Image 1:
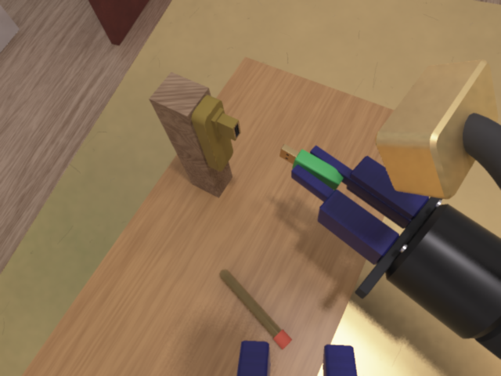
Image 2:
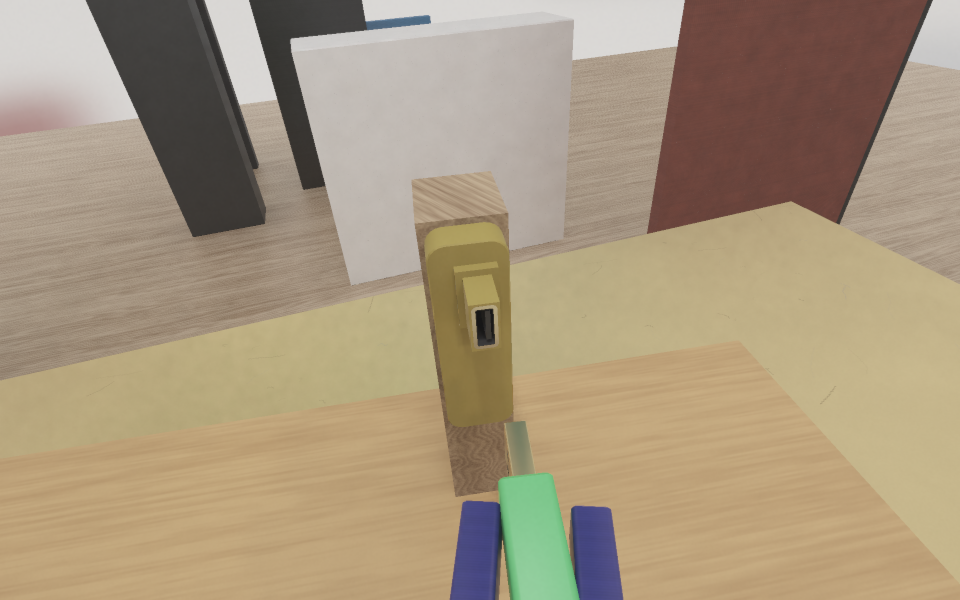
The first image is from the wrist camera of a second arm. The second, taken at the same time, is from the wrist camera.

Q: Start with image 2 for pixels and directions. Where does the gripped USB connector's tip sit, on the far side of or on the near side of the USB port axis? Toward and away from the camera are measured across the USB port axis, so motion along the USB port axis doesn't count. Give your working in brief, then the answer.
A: Image 2: tip at (515, 436), USB port at (485, 327)
Image 1: tip at (281, 150), USB port at (236, 130)
Let g be the gap along the axis, d the offset away from image 2's camera, and s the offset to the right in image 2
s ≈ 0.8 mm
In image 2 it looks 23.3 mm out along the axis: 0.64 g + 0.77 d = 23.3
In image 1 it looks 33.2 mm out along the axis: 0.93 g + 0.35 d + 0.13 s = 33.2
Solving: g = 35.2 mm, d = 1.0 mm
Answer: far side

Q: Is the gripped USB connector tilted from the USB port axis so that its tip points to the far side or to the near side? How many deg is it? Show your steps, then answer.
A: If it were straight, the gripped USB connector would be seen about 53° from end-on
It's seen about 59° from end-on
Its back end leans 59 - 53 = 6° to the far side, so its tip points to the near side
Answer: 6 degrees to the near side

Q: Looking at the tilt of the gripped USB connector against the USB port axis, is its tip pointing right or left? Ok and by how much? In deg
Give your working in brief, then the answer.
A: Tip at (515, 436)
20 mm back along its center line: (531, 536)
If it were straight, that would be at (537, 529)
The difference has a component of 7.5 px left
At about 5.71 px/mm, that's 7.5 / 5.71 = 1.3 mm
Its back end leans asin(1.3 / 20) = 4° that way, so its tip points right
Answer: 4 degrees right

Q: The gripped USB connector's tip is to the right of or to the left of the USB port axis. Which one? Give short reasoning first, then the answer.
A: Tip at (515, 436), USB port at (485, 327)
Gap along the axis ≈ 35.3 mm
Pushed straight in, it lands at (488, 329)
Its miss has a component of 3.0 px right
Scale that way ≈ 3.81 px/mm
Offset = 3.0 / 3.81 = 0.8 mm
Answer: right
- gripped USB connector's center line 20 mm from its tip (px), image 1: (306, 164)
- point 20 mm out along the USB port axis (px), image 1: (261, 141)
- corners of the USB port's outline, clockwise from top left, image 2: (475, 310), (493, 307), (495, 344), (477, 346)
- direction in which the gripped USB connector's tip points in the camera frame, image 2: [-0.10, -0.68, 0.72]
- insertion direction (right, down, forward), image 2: [-0.14, -0.58, 0.80]
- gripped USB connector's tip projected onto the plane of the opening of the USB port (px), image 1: (237, 130)
